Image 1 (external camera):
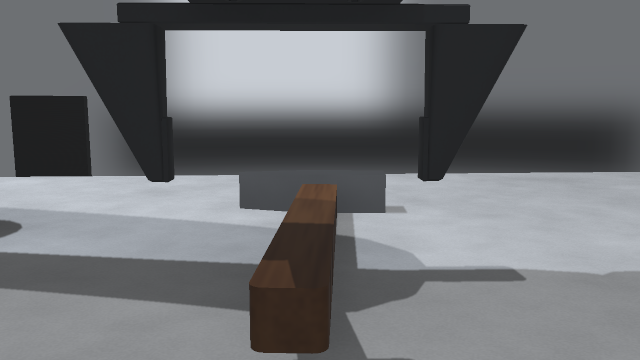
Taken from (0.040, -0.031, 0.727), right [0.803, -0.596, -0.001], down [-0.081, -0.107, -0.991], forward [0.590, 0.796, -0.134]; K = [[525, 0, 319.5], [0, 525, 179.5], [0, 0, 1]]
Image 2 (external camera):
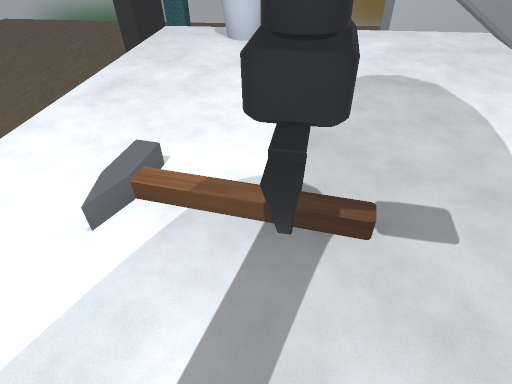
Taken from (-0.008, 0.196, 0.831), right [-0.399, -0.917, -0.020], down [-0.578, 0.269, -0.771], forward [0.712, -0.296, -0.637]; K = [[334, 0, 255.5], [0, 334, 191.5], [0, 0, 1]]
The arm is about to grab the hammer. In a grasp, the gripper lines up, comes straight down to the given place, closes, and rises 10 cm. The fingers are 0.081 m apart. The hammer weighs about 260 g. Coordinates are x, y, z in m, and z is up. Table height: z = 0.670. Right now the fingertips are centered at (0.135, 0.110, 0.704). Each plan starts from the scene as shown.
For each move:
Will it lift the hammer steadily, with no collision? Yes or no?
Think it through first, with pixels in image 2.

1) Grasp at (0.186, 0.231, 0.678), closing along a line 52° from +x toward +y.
Open fingertips: (47, 205) and (151, 224)
Their height above the table: 0.008 m
Way in: clear.
The fingers overlap it by 0.014 m from their tips.
Width at the pads: 0.006 m
Once gripped, the pads press on it about 15° from head-on.
Weight: about 260 g
Center of mass: (141, 178), 0.043 m horizontally from the middle of where it's gripped
The pads can hold that.
Answer: Yes

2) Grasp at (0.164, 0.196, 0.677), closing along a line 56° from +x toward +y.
Open fingertips: (100, 215) and (215, 229)
Their height above the table: 0.007 m
Way in: a finger hits the hammer at (91, 201).
Answer: No

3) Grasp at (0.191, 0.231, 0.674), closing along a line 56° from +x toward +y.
Open fingertips: (47, 207) and (153, 220)
Their height above the table: 0.004 m
Way in: clear.
The fingers overlap it by 0.017 m from their tips.
Width at the pads: 0.008 m
Once gripped, the pads press on it about 15° from head-on.
Weight: about 260 g
Center of mass: (141, 178), 0.039 m horizontally from the middle of where it's gripped
The pads can hold that.
Answer: Yes

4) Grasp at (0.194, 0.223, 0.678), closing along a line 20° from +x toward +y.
Open fingertips: (86, 178) and (136, 233)
Their height above the table: 0.008 m
Way in: clear.
The fingers overlap it by 0.013 m from their tips.
Width at the pads: 0.019 m
Once gripped, the pads press on it about 15° from head-on.
Weight: about 260 g
Center of mass: (141, 178), 0.030 m horizontally from the middle of where it's gripped
The pads can hold that.
Answer: Yes

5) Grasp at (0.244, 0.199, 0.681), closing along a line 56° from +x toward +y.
Open fingertips: (89, 152) and (180, 161)
Their height above the table: 0.011 m
Way in: clear.
The fingers overlap it by 0.011 m from their tips.
Width at the pads: 0.021 m
Once gripped, the pads press on it head-on.
Weight: about 260 g
Center of mass: (141, 178), 0.027 m horizontally from the middle of where it's gripped
The pads can hold that.
Answer: Yes
